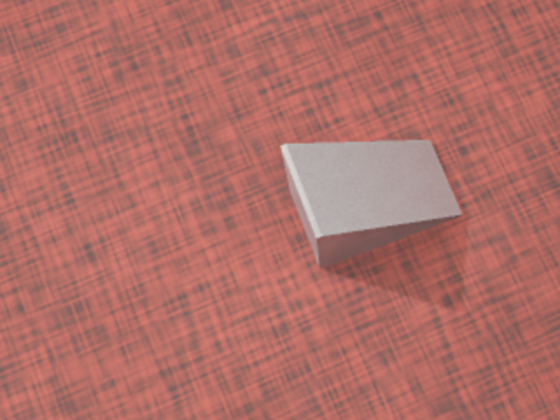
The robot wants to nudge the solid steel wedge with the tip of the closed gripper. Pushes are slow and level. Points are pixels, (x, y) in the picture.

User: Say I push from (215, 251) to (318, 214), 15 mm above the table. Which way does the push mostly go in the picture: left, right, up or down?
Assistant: right

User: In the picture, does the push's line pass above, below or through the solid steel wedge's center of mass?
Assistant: Through it

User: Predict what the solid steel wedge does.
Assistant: It slides along with almost no turn.
